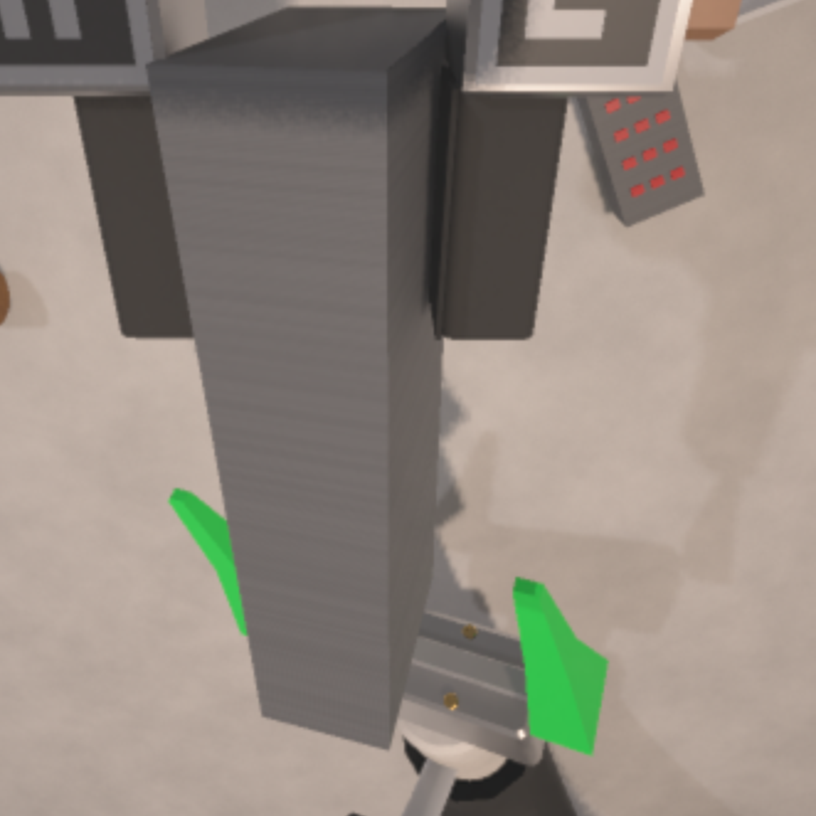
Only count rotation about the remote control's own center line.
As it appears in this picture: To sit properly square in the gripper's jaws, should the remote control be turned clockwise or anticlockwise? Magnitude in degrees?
anticlockwise, 15 degrees
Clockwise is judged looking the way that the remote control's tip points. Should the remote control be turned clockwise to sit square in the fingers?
no
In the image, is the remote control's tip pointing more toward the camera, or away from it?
away
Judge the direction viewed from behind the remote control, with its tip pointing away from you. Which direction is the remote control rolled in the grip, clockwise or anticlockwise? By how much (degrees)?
clockwise, 15 degrees
